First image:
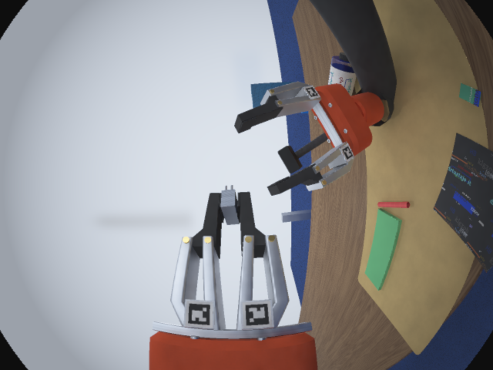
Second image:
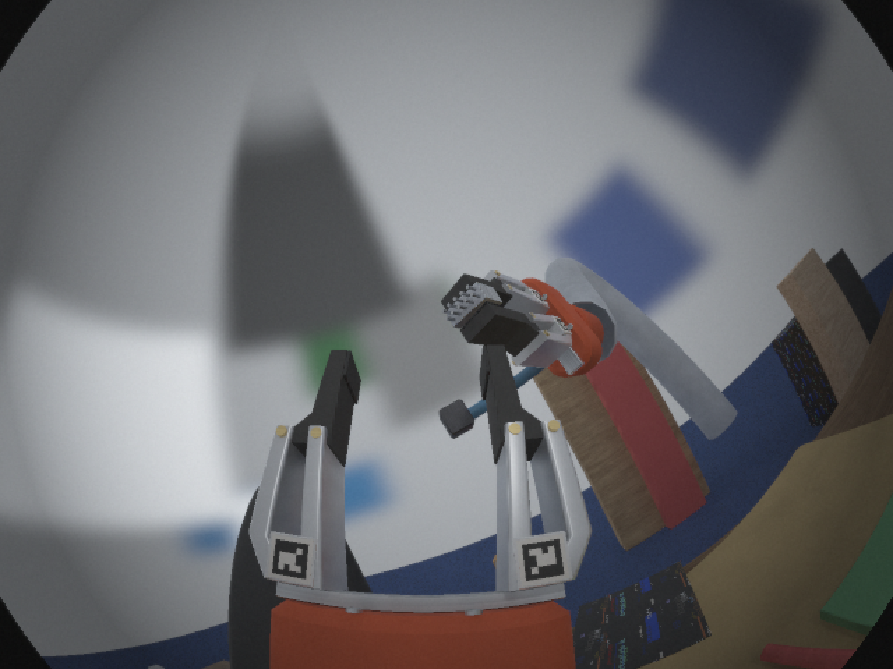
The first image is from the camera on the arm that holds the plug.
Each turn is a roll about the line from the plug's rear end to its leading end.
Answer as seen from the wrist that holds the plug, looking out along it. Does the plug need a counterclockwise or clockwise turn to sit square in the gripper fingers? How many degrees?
6 degrees clockwise
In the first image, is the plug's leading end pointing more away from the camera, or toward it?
Away
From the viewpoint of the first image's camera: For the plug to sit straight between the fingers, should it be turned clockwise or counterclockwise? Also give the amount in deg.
6 degrees clockwise
